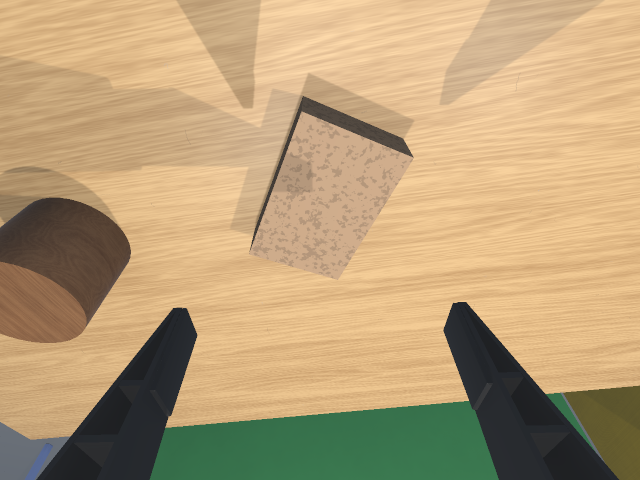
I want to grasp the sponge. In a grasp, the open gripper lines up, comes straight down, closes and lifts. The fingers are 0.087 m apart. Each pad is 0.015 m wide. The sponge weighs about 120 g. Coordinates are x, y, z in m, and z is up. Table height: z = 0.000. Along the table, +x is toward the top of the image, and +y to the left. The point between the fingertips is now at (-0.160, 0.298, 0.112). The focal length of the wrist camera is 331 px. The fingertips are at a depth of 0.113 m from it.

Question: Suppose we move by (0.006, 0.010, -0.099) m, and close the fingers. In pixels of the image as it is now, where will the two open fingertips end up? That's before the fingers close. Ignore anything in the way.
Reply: (222, 172) and (376, 169)

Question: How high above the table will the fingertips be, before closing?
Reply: 0.013 m

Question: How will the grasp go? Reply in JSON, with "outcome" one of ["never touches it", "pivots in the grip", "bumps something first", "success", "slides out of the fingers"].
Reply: {"outcome": "bumps something first"}
